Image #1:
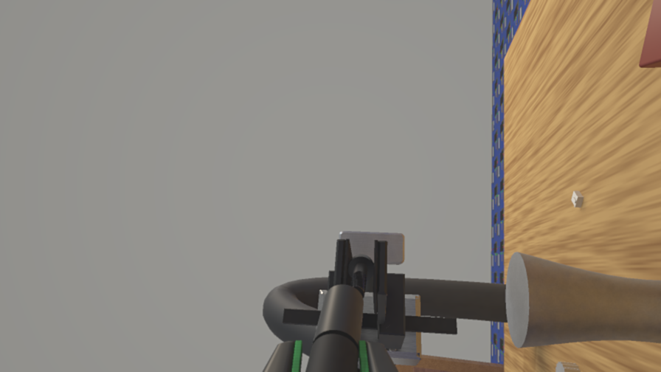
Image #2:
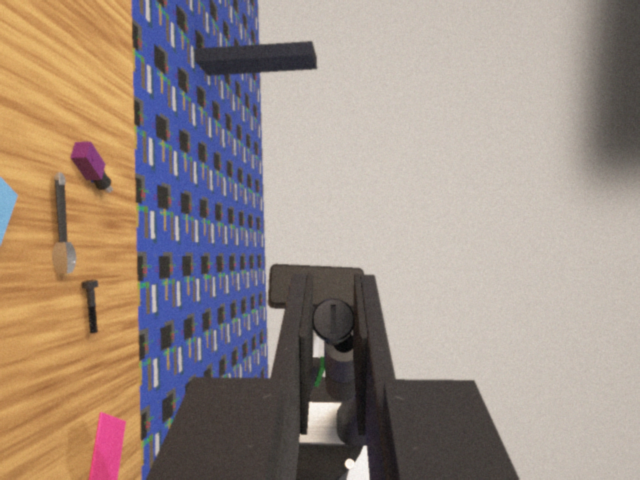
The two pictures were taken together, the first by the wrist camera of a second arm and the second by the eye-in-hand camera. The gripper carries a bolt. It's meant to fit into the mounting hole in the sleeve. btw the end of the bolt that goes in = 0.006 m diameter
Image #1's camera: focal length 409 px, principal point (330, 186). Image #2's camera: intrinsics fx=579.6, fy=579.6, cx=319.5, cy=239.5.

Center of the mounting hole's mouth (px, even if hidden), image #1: (343, 302)
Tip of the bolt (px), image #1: (356, 294)
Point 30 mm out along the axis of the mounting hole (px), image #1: (351, 261)
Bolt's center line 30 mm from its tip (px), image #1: (360, 271)
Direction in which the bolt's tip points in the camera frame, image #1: [-0.12, 0.06, -0.99]
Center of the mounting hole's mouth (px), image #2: (343, 342)
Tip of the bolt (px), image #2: (332, 336)
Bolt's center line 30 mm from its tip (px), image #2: (333, 323)
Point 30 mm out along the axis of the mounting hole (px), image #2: (345, 306)
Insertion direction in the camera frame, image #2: [0.02, 0.49, 0.87]
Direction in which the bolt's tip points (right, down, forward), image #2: [0.01, 0.28, 0.96]
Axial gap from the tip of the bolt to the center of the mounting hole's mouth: 0.59 cm
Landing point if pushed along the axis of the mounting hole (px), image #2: (332, 342)
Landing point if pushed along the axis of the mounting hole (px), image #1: (355, 303)
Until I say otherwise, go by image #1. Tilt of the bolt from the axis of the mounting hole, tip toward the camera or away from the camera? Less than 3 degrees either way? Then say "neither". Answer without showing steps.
Toward
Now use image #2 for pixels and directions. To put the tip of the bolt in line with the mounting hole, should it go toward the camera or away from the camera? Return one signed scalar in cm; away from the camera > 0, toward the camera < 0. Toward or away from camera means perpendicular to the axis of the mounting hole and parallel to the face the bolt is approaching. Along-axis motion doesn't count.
0.03
